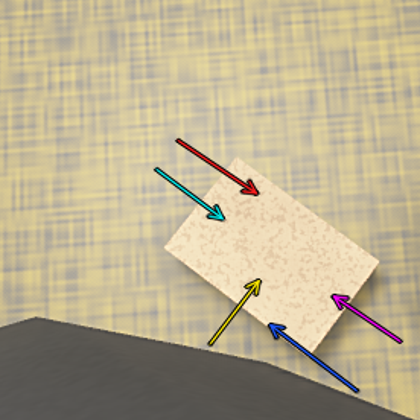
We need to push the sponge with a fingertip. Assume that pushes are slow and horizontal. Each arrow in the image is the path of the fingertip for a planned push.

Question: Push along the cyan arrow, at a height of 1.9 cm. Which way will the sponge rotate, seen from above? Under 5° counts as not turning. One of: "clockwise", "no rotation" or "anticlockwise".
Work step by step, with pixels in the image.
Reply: The push goes from [156, 169] to [222, 218].
In the image, it goes mostly right.
The center of mass is at [273, 258].
The push's line passes through the center of mass.
Pushing right, through the center of mass, slides it with almost no turn.
Answer: no rotation
